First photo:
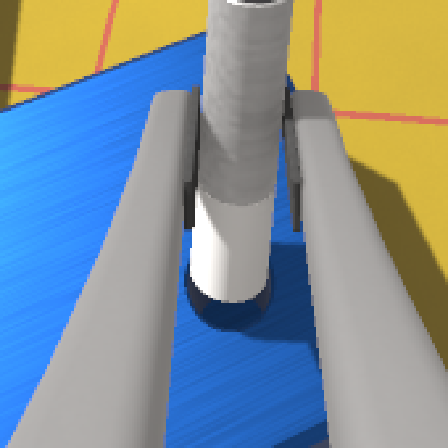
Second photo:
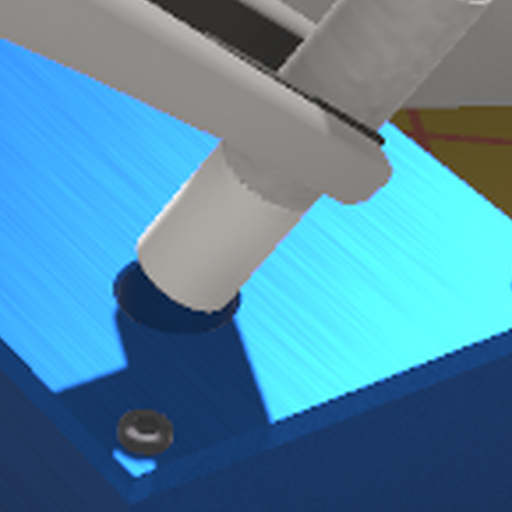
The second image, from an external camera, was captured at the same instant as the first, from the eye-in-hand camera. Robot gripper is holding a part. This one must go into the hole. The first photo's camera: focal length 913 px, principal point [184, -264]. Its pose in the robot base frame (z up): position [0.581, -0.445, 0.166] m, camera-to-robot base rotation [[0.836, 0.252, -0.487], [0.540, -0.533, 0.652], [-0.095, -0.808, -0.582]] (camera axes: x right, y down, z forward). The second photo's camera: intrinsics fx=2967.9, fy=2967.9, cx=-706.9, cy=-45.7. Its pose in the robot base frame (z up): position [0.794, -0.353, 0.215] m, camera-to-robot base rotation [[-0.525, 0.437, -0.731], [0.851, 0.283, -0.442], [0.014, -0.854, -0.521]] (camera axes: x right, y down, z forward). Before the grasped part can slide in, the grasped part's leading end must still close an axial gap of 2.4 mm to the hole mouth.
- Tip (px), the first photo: [228, 272]
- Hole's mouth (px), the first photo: [229, 280]
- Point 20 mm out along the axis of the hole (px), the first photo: [226, 225]
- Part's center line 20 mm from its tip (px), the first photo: [238, 146]
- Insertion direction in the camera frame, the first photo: [0.05, 0.74, 0.67]
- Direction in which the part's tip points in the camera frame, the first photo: [-0.05, 0.97, 0.25]
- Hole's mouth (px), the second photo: [176, 292]
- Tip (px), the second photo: [180, 273]
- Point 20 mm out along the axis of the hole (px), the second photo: [190, 135]
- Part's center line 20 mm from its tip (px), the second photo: [295, 138]
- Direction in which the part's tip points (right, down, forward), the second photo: [-0.38, 0.71, 0.59]
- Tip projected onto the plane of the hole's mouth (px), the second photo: [179, 291]
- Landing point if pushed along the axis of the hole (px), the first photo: [228, 278]

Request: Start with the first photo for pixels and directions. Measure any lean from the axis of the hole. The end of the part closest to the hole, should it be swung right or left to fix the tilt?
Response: It should be swung right.

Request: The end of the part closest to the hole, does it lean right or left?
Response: It leans left.

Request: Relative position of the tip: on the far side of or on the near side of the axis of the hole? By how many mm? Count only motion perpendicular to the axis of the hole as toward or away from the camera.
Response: Far side, 0.3 mm

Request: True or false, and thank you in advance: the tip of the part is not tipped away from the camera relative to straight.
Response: True
